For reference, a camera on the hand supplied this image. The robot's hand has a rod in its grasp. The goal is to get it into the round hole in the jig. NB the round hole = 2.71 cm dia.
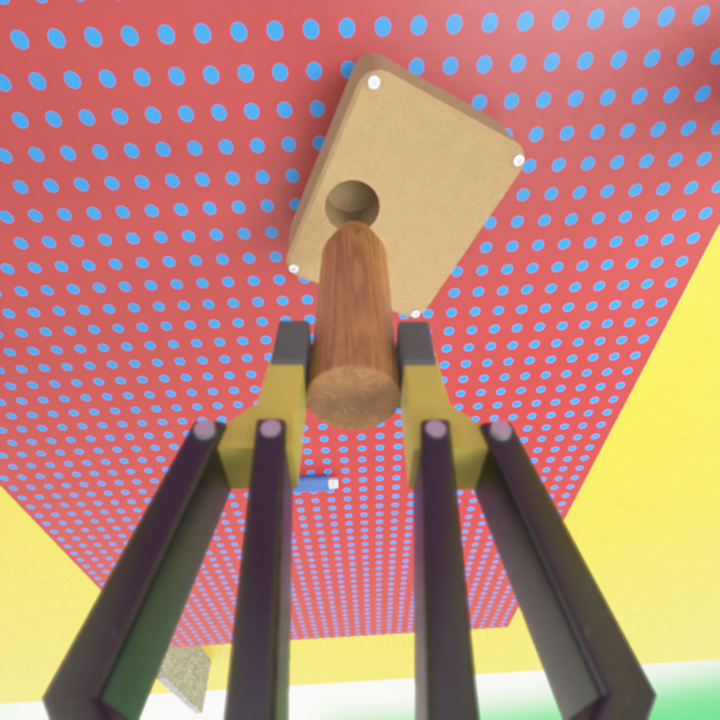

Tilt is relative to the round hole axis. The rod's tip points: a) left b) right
b
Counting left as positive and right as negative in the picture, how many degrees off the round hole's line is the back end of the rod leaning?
2°
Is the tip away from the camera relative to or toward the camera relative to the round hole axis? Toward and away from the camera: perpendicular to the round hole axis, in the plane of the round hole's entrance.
toward
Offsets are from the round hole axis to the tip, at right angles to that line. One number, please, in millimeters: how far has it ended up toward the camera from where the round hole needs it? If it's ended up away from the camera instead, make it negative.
+2 mm
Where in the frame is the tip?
[354, 239]
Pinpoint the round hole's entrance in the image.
[352, 207]
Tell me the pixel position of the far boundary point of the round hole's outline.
[354, 232]
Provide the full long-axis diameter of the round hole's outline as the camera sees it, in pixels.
55 px
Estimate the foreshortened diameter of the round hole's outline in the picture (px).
53 px
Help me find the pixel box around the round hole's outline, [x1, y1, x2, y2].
[324, 180, 379, 233]
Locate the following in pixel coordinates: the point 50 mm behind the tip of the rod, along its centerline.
[354, 308]
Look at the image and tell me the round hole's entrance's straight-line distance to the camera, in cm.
24.1 cm
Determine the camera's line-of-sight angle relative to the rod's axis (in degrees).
28°
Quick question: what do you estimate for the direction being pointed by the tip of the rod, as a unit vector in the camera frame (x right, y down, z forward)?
[-0.01, -0.67, 0.74]
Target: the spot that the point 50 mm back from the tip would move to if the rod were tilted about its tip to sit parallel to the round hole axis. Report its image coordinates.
[359, 307]
